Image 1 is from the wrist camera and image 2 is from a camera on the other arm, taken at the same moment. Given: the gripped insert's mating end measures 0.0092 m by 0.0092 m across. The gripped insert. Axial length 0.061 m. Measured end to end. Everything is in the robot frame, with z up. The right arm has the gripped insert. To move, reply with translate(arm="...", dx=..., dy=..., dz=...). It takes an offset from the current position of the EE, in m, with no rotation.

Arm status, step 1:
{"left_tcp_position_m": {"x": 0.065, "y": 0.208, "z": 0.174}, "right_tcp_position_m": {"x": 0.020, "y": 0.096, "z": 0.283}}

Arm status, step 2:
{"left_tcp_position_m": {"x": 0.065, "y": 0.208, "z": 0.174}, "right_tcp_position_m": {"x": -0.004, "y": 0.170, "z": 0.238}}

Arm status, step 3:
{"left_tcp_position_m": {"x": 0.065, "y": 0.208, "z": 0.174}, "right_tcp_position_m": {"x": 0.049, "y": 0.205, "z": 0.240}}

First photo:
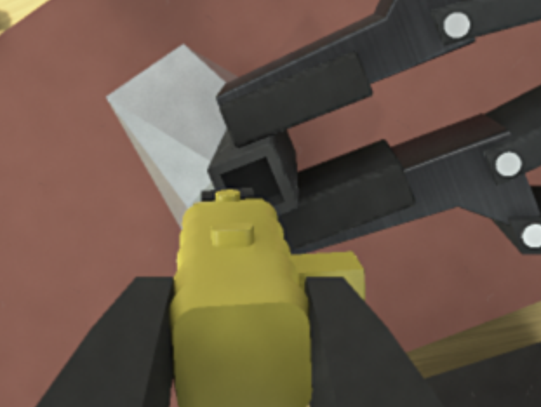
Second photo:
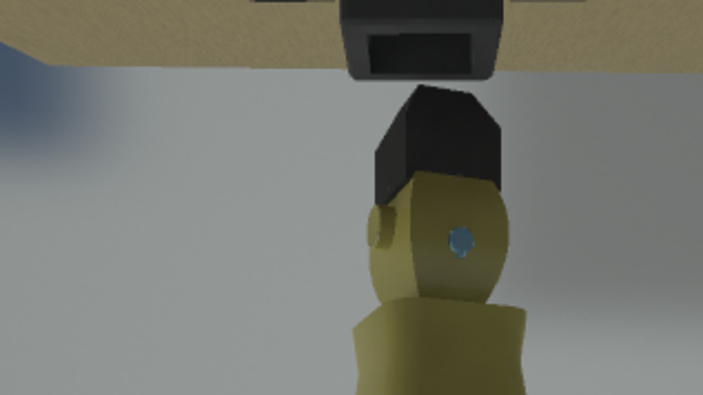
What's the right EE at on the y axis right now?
0.205 m
